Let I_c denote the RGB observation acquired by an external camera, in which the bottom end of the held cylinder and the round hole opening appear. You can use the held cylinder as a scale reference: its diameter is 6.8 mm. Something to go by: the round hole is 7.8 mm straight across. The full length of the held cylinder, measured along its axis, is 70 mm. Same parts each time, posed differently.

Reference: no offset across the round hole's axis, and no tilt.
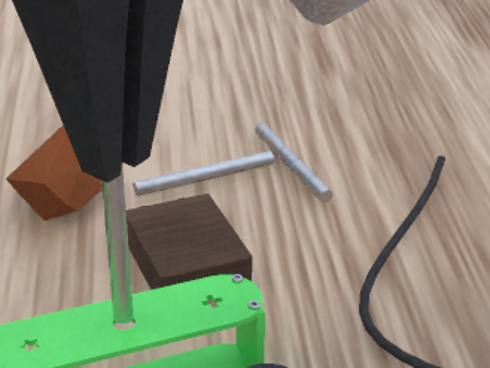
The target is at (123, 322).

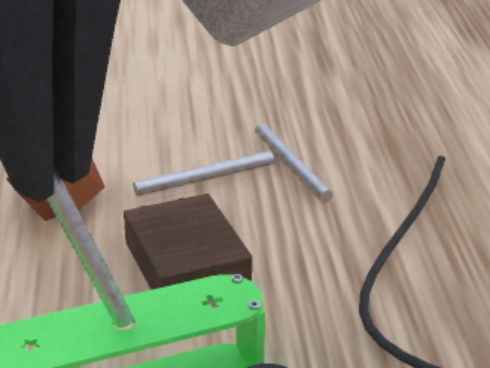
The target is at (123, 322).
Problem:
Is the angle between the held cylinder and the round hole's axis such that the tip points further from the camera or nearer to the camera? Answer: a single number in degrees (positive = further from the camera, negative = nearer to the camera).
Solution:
2
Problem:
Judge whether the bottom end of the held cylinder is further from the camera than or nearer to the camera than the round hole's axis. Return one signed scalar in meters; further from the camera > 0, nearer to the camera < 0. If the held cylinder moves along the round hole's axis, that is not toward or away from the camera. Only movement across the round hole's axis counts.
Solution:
-0.002
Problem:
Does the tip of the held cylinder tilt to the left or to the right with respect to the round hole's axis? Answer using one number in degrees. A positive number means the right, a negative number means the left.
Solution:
18
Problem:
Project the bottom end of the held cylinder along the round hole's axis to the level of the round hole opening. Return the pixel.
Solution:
(124, 327)
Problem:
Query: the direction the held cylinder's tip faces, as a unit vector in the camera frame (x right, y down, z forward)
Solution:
[0.27, 0.73, 0.63]

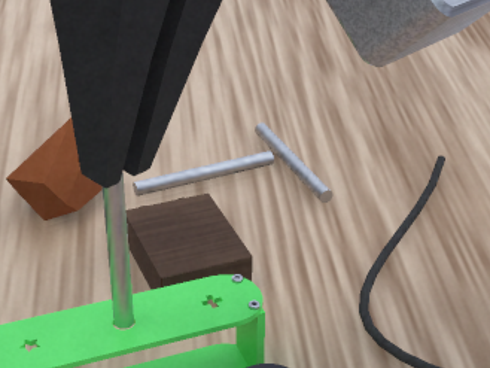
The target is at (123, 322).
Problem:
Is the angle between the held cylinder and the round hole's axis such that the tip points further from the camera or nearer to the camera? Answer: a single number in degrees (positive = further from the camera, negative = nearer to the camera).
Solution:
0
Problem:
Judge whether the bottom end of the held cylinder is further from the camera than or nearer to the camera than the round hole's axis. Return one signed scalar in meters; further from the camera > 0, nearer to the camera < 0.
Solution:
0.000
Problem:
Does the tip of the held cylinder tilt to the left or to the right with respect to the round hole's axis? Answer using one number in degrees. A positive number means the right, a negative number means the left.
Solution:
0
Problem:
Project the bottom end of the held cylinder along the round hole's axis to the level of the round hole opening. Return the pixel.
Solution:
(124, 322)
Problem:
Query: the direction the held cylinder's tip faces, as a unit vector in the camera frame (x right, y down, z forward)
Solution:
[-0.03, 0.81, 0.59]

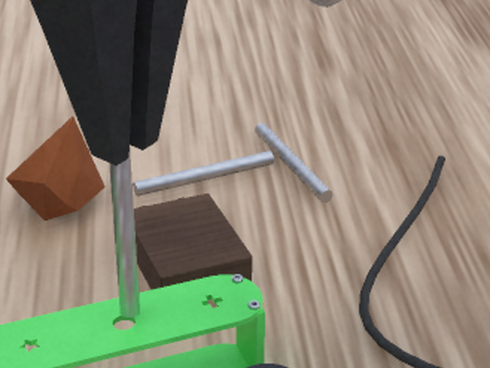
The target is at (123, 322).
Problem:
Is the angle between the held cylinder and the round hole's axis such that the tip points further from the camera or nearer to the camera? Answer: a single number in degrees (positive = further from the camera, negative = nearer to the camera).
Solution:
-7
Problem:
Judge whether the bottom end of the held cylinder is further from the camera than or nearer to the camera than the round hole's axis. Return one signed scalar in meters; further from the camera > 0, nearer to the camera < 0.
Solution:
0.003
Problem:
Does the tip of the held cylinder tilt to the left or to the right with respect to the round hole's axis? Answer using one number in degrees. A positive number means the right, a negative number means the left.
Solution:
0
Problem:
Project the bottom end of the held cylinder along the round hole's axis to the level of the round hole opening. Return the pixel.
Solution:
(130, 316)
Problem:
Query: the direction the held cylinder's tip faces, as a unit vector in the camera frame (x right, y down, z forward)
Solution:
[-0.01, 0.88, 0.48]

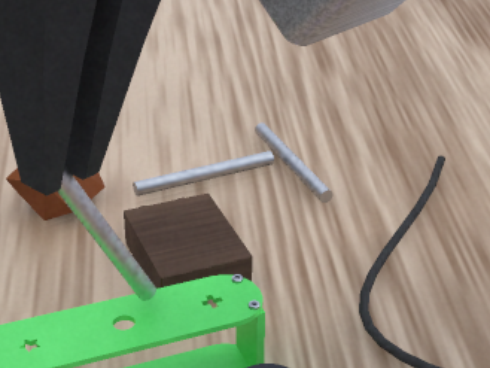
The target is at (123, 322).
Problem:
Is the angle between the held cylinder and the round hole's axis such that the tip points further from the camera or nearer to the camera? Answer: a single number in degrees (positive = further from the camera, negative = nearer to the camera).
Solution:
9
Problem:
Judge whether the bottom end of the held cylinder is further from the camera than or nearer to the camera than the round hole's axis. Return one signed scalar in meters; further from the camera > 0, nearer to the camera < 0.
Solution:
0.009
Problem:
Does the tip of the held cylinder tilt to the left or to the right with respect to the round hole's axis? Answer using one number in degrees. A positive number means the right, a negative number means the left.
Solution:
24
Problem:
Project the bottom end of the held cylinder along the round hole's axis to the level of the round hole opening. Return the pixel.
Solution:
(148, 303)
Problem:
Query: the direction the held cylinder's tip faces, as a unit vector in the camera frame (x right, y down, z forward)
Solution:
[0.35, 0.62, 0.71]

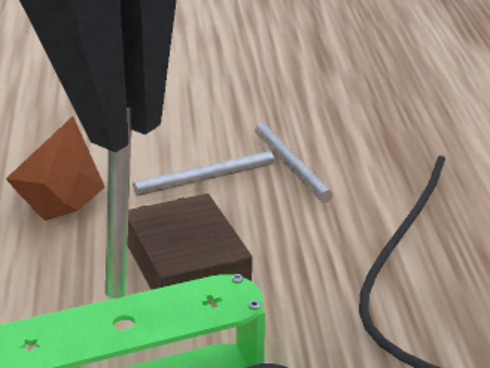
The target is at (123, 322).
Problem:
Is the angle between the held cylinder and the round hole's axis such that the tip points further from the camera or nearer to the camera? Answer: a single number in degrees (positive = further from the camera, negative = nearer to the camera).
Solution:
0
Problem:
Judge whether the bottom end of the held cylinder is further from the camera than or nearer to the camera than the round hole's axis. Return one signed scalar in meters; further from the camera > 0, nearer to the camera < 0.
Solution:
0.002
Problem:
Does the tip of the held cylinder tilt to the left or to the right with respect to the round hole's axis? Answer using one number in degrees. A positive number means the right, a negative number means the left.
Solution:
-5
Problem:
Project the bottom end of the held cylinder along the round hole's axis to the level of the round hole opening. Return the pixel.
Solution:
(117, 320)
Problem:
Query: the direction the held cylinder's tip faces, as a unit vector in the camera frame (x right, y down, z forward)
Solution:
[-0.12, 0.82, 0.57]

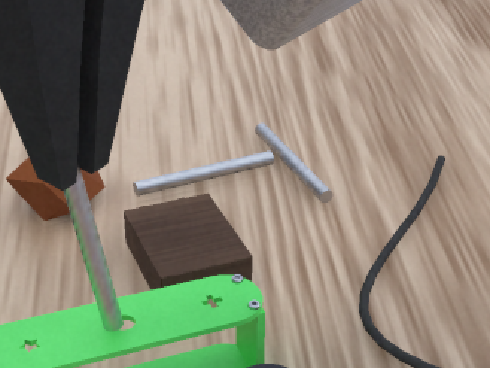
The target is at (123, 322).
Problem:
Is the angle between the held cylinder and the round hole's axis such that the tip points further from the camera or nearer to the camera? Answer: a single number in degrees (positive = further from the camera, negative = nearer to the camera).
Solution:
-2
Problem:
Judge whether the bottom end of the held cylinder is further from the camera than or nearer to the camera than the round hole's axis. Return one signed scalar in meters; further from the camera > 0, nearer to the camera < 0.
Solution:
-0.003
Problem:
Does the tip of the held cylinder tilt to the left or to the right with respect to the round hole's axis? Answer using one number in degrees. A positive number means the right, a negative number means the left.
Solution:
9
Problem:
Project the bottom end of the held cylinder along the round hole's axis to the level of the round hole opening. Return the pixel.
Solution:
(114, 329)
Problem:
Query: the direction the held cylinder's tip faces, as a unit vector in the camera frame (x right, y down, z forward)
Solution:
[0.13, 0.81, 0.57]
